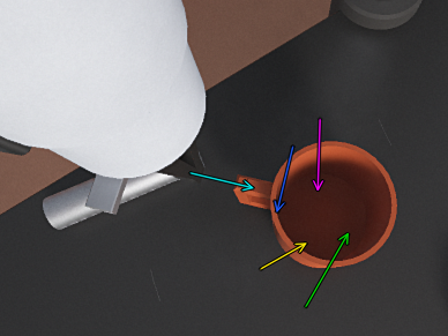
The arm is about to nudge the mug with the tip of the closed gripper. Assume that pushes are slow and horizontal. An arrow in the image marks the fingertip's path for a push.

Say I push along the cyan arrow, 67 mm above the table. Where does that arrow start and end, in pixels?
From [190, 173] to [252, 187]

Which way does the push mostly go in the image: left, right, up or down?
right

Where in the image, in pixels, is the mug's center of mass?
[318, 210]

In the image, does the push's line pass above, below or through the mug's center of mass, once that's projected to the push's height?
Through it

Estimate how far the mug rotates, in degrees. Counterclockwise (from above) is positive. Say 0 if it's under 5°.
0
